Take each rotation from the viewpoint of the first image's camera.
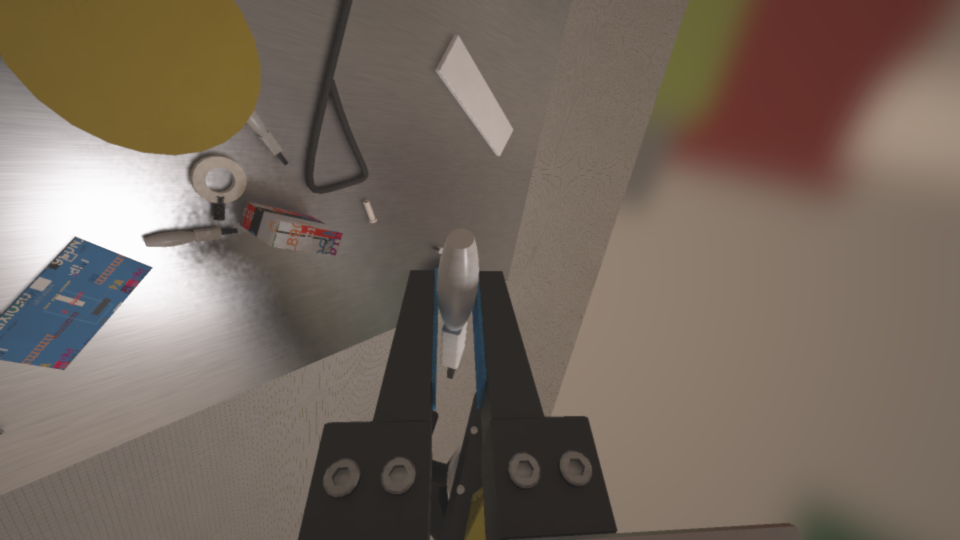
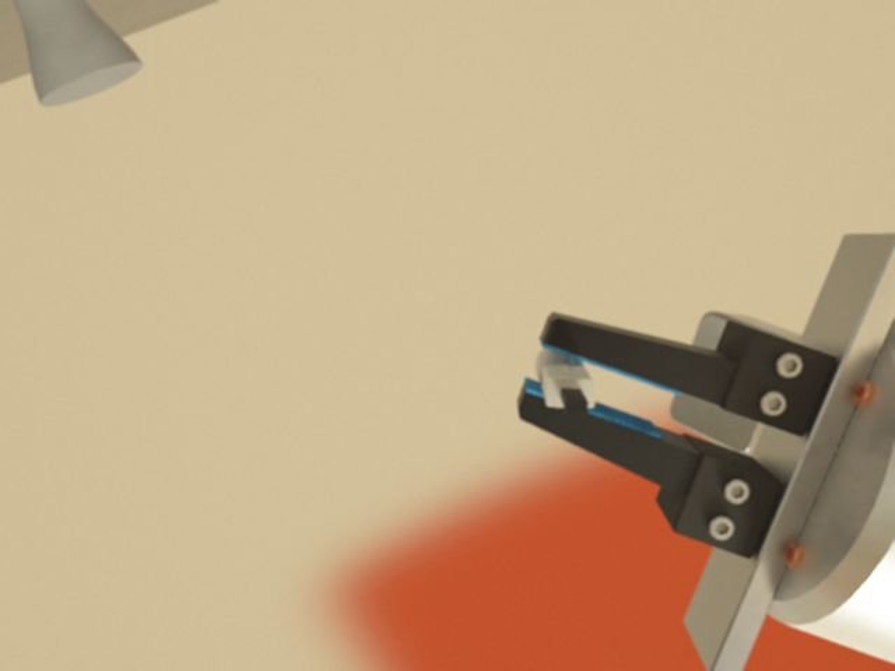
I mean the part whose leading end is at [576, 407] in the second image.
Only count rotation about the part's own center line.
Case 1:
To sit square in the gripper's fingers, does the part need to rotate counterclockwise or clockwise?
Counterclockwise
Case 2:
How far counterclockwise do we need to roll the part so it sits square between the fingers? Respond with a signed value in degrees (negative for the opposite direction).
18
